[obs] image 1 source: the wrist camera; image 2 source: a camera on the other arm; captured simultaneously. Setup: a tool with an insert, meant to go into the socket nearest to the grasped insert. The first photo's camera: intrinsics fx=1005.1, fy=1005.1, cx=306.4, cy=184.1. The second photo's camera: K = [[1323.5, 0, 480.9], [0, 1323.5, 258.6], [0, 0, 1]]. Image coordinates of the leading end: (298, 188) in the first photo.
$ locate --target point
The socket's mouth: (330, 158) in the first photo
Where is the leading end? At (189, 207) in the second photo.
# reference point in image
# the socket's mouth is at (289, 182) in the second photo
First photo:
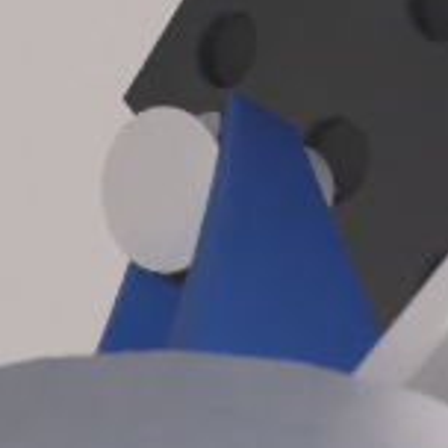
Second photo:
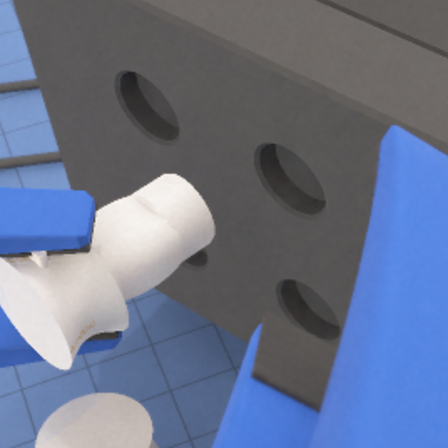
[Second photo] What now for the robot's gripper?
Swing the insert's back end 6° down in the image and 4° closer to the camera, pivoting on its leading end. Move the insert 9 mm down in the image and 5 mm closer to the camera. Then slide it straight in.
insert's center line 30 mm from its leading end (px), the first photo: (196, 189)
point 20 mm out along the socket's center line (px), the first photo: (268, 147)
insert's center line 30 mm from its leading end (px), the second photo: (64, 288)
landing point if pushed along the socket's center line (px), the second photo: (251, 156)
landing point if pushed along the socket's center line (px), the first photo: (355, 196)
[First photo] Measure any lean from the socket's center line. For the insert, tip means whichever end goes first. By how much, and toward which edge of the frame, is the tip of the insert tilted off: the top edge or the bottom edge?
4° toward the top edge
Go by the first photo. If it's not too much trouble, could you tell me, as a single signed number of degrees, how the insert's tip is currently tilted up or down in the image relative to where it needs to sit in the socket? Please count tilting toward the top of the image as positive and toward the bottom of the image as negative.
+4°
